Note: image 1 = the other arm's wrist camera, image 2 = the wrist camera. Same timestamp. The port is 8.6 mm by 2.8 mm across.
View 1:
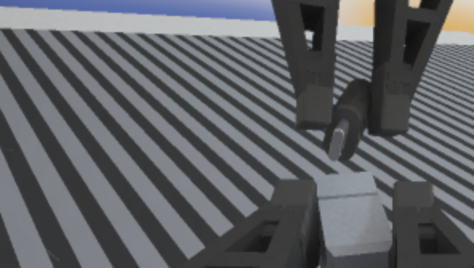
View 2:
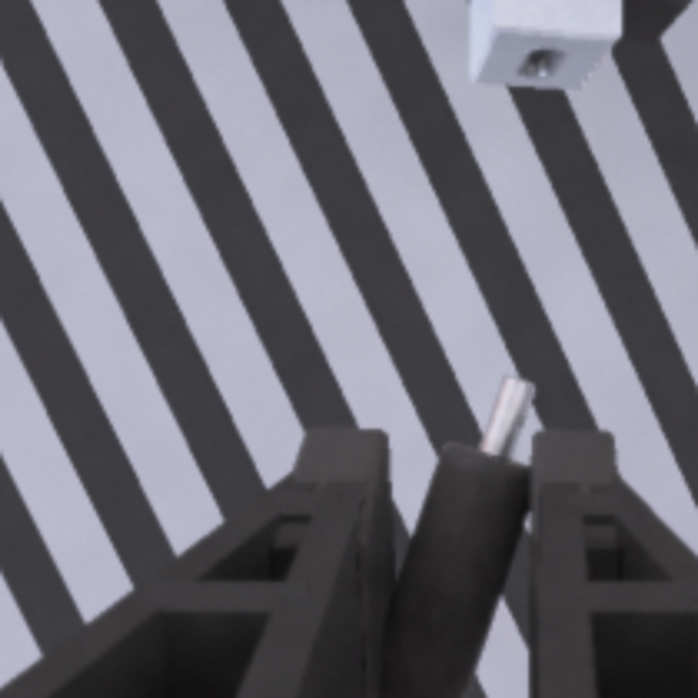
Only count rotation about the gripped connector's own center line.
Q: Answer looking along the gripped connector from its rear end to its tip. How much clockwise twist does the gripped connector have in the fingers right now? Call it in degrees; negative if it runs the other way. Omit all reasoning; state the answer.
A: -4
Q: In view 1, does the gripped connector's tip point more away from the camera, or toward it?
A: Toward
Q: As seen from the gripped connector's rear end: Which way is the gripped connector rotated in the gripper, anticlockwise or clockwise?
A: Anticlockwise
